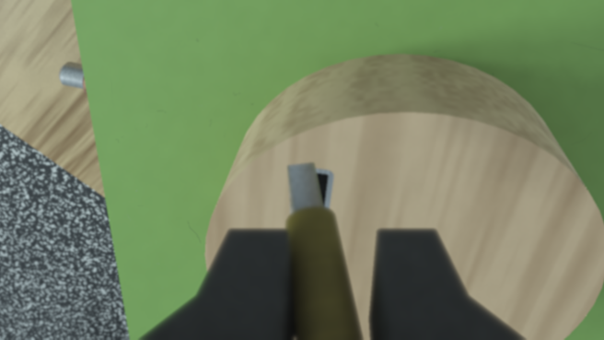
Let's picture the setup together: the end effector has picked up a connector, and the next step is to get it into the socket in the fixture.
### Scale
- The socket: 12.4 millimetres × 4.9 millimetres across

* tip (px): [301, 188]
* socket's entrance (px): [315, 194]
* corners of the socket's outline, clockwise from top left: [306, 171], [328, 174], [323, 216], [302, 213]
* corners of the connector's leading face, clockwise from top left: [287, 164], [314, 161], [315, 210], [290, 213]
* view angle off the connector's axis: 46 degrees
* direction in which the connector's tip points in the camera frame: [-0.17, -0.56, 0.81]
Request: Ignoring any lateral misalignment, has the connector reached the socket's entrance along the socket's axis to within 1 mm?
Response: no
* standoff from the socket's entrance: 18.6 mm
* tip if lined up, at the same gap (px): [305, 260]
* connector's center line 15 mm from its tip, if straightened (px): [288, 258]
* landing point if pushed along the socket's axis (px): [312, 128]
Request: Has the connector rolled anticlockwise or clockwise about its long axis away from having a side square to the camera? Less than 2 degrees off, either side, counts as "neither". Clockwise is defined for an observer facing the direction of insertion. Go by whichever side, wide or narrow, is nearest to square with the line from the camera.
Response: clockwise
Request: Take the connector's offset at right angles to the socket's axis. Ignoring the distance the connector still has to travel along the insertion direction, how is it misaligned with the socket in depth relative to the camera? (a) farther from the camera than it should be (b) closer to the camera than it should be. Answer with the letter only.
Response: b
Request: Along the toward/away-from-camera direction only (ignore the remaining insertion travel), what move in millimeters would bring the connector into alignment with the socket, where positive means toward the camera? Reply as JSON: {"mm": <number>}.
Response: {"mm": -17.4}
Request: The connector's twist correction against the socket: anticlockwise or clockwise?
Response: The twist correction is clockwise.
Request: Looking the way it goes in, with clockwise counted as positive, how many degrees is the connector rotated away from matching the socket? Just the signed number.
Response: -6
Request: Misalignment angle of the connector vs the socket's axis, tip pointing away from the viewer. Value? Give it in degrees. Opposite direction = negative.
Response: -4
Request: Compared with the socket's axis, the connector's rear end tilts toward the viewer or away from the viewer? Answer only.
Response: away
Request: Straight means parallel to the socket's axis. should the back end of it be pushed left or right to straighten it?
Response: left
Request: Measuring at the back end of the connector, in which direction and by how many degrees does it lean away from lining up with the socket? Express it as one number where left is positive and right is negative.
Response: -14°
